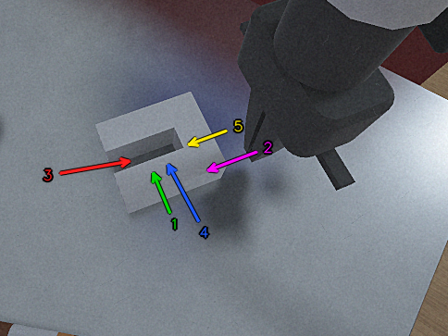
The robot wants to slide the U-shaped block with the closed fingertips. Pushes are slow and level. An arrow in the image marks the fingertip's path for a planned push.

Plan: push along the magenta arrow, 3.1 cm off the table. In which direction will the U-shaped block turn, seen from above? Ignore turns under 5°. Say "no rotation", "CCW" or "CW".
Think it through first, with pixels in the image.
The push goes from (256, 152) to (208, 170).
In the image, it goes mostly left.
The center of mass is at (163, 150). Projected to the push's height, it's at (163, 144).
The push's line passes below the center of mass.
Pushing left, below the center of mass, turns it clockwise.
Answer: CW
